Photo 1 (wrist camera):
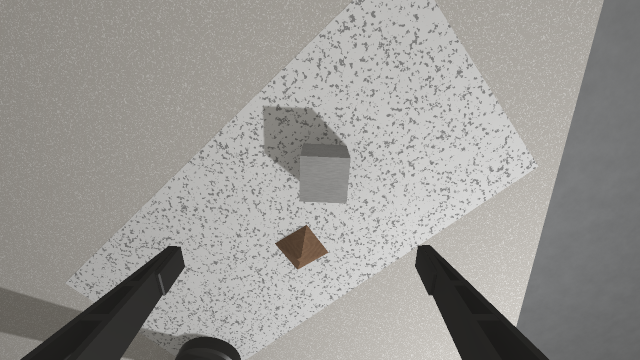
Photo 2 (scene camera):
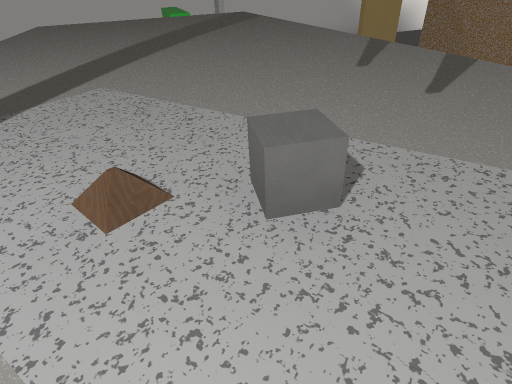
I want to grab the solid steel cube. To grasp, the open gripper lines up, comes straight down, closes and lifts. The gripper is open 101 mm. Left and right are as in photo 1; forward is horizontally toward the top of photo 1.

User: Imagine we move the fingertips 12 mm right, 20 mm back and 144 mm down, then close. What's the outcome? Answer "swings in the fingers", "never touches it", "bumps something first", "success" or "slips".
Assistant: success
